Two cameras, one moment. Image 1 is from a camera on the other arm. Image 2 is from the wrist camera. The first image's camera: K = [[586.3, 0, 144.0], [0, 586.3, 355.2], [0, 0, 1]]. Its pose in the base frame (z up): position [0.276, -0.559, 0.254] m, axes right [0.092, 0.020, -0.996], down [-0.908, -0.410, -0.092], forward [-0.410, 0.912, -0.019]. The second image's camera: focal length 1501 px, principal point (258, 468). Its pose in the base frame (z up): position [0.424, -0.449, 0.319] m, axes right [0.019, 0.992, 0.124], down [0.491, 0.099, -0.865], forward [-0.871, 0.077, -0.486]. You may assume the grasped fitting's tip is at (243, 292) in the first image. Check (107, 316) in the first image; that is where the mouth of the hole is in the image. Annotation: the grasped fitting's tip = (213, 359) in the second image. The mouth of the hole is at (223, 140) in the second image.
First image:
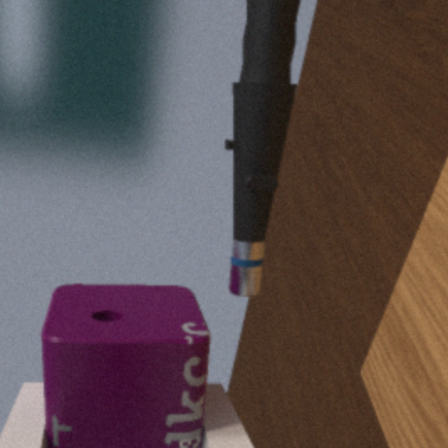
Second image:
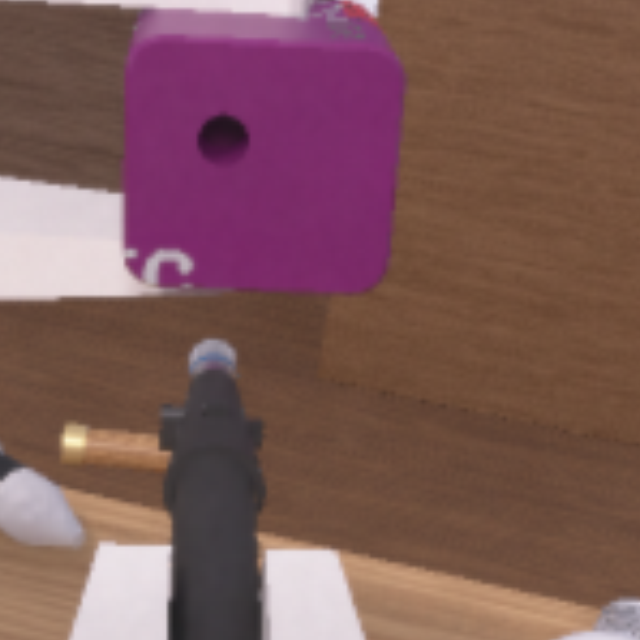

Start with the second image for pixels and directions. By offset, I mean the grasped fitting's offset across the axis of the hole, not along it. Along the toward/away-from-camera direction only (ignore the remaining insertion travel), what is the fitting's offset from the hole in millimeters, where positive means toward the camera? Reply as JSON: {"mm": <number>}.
{"mm": -28.3}

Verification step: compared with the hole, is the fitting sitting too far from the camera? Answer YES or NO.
YES

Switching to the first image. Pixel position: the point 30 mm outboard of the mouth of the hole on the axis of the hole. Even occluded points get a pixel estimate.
(108, 167)

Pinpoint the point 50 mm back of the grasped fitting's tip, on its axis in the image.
(271, 18)

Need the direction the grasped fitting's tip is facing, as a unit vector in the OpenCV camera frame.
[-0.03, 0.91, 0.41]

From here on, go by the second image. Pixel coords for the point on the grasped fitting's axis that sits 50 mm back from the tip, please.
(214, 535)

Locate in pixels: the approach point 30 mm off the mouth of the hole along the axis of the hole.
(225, 204)

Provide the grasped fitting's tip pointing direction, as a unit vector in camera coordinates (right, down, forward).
[-0.03, -0.44, 0.90]

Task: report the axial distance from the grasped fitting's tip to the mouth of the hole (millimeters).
5.6 mm

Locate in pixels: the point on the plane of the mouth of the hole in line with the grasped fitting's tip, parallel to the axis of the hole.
(212, 344)

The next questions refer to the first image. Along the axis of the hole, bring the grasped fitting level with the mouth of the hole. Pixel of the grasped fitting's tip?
(240, 317)

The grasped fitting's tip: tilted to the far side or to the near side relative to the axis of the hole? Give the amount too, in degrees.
0°
